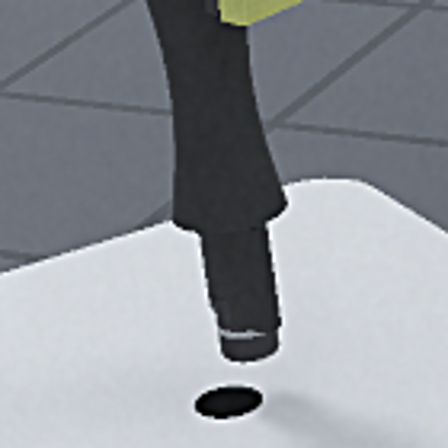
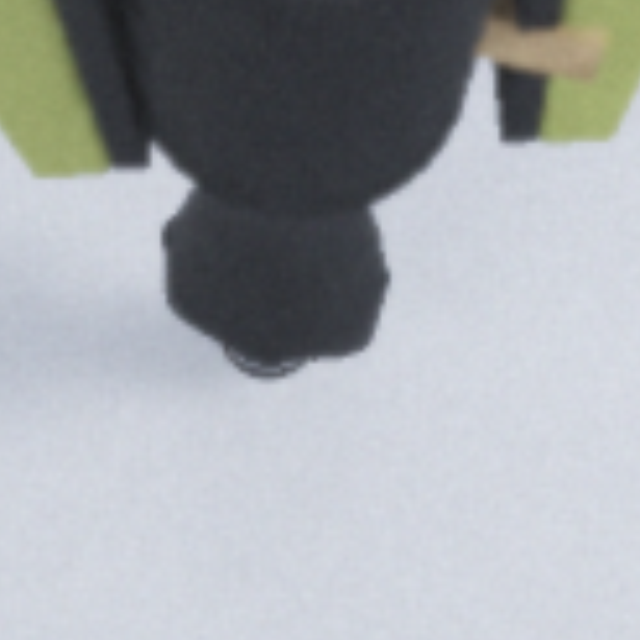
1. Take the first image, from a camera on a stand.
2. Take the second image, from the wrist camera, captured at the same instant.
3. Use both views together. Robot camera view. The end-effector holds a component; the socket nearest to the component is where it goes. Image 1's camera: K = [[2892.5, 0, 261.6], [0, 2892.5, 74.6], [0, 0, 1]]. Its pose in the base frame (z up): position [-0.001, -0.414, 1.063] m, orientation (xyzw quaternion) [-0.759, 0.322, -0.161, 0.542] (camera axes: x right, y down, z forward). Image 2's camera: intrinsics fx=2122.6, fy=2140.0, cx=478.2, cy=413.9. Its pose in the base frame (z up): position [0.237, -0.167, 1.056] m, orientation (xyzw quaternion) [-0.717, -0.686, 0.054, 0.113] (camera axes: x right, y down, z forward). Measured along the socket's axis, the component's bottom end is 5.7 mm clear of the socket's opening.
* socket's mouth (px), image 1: (228, 402)
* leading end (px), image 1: (250, 350)
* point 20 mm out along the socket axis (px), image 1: (210, 252)
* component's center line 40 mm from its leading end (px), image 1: (203, 38)
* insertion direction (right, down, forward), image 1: [0.10, 0.93, 0.36]
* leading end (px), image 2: (268, 333)
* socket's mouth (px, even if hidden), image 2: (277, 305)
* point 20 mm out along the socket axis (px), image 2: (273, 219)
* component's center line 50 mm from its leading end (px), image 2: (297, 58)
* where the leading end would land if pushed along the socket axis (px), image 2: (269, 354)
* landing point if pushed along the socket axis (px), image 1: (255, 391)

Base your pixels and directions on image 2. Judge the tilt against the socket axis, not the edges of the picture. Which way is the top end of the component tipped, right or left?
It's tipped right.

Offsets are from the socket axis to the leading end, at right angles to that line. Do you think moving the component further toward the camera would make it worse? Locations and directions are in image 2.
Yes

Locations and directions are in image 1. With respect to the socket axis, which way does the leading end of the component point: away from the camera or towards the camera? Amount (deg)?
towards, 2°
